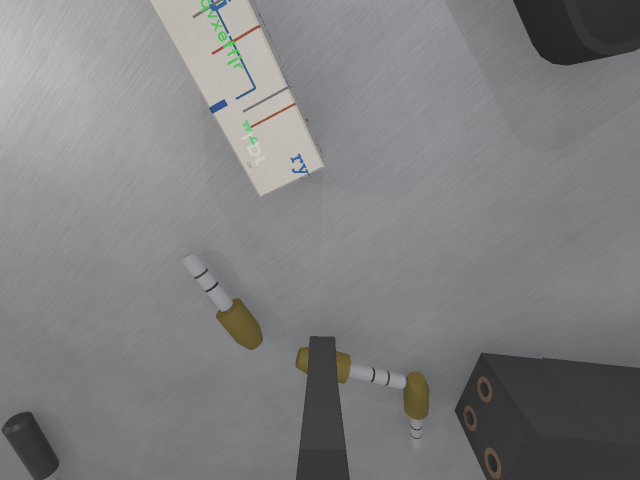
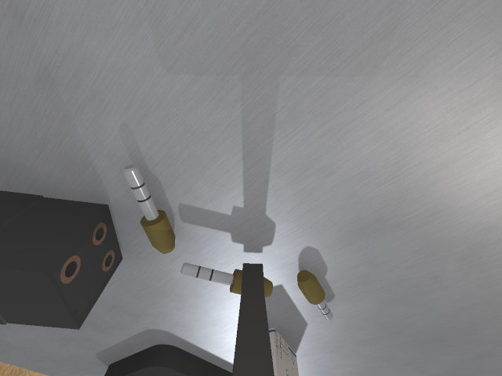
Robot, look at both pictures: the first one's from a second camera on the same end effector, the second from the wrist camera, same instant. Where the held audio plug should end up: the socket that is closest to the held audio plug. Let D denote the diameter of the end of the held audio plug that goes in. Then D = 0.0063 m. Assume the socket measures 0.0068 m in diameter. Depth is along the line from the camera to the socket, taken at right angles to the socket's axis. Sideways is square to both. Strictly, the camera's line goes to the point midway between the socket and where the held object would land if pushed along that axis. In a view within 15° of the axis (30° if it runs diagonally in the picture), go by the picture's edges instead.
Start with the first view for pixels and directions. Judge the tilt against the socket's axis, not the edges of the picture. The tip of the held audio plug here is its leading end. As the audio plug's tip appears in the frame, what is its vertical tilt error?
Tip tilted down
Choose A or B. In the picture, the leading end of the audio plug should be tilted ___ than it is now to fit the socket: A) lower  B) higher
B
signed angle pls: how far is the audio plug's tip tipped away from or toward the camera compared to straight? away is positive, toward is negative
+9°
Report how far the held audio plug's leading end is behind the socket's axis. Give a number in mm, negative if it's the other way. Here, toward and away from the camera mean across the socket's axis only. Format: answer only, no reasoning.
0.5
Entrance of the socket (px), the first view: (484, 389)
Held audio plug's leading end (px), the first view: (403, 382)
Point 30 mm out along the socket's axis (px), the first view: (424, 383)
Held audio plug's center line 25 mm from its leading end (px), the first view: (355, 370)
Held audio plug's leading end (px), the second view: (181, 267)
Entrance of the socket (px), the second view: (108, 260)
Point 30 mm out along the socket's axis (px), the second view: (163, 266)
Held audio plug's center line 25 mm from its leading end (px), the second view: (224, 278)
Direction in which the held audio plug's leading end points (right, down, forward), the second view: [-0.95, -0.29, -0.14]
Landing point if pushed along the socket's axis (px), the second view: (108, 260)
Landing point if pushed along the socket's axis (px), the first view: (483, 390)
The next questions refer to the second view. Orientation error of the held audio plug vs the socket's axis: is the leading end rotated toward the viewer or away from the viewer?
Toward
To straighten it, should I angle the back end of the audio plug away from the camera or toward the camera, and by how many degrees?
Toward the camera, 8 degrees
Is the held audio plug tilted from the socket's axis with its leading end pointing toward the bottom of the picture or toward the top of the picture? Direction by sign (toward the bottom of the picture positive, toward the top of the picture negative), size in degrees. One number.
-7
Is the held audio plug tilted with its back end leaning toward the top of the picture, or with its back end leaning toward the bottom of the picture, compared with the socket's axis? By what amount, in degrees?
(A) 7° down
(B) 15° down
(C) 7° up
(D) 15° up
A
